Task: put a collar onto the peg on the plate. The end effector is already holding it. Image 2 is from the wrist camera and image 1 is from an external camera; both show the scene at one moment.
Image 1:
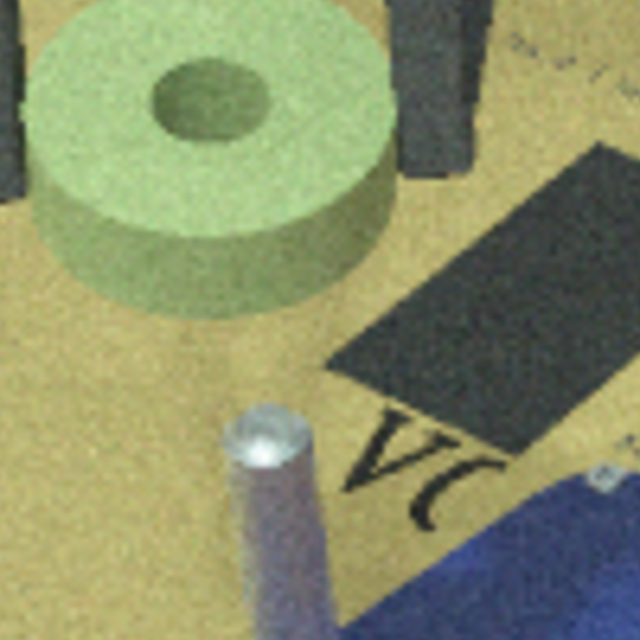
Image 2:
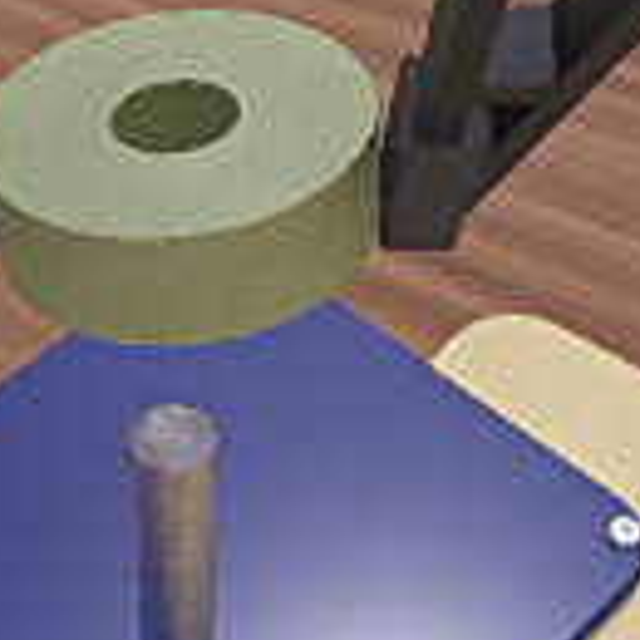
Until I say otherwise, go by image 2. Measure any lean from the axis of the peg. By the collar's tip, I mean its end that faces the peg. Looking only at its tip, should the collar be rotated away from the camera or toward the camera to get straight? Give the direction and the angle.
Away from the camera, 9°
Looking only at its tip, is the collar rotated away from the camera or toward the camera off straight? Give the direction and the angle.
Toward the camera, 9°
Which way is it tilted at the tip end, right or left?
right
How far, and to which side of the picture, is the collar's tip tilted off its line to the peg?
5° to the right
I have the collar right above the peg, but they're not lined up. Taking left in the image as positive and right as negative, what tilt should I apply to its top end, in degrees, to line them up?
-5°
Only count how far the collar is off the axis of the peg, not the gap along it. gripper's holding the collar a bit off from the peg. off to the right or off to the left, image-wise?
to the right
